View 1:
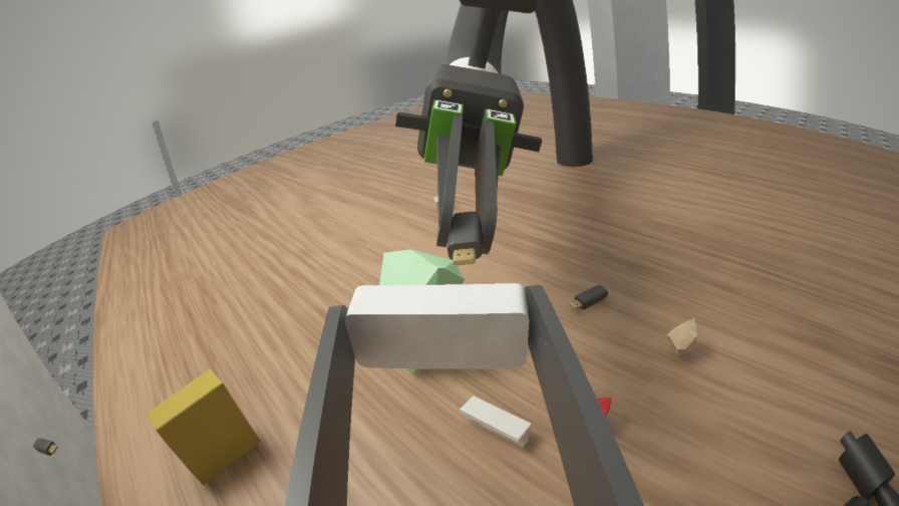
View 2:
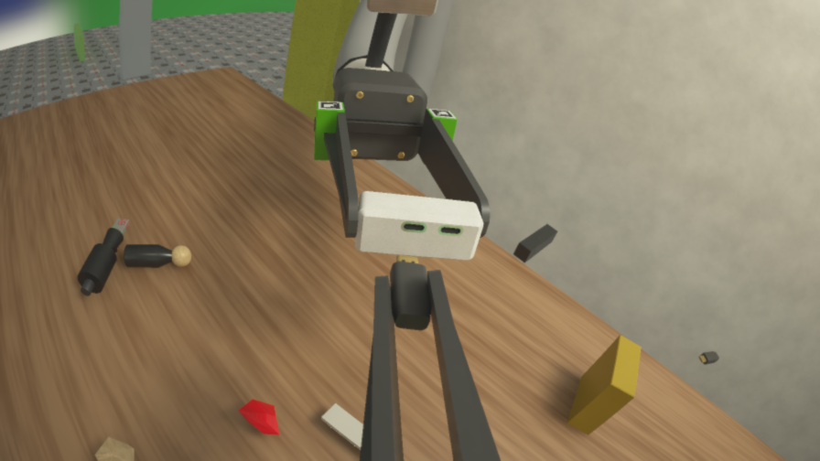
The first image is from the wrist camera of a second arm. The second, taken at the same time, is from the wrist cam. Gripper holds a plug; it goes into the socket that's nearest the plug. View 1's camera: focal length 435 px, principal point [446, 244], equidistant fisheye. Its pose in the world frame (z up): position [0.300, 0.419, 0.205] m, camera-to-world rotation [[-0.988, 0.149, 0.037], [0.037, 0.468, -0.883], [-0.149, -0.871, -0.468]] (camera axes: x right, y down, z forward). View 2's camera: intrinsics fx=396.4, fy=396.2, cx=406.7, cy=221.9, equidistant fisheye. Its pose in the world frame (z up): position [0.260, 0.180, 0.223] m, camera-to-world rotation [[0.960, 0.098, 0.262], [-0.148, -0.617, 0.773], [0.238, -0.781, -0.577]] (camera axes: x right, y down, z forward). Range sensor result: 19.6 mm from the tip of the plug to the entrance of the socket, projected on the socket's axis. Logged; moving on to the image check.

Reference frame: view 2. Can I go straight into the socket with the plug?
Not yet. Turn the plug 5 degrees counterclockwise, as seen from its tail end. Move the plug 0.0041 m right. Then push it straight in.
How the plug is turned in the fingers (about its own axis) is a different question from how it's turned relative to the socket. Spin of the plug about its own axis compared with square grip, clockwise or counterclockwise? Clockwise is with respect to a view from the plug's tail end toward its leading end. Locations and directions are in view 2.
clockwise
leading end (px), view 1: [464, 262]
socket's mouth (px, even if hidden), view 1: [449, 294]
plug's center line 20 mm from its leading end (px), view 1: [465, 233]
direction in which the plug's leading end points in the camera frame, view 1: [-0.06, 0.53, -0.85]
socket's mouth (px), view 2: [414, 227]
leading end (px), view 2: [406, 258]
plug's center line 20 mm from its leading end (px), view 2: [410, 295]
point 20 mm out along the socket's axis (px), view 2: [417, 257]
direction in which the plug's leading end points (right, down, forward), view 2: [-0.06, -0.56, 0.83]
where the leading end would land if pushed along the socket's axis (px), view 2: [404, 228]
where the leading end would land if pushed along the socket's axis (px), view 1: [462, 296]
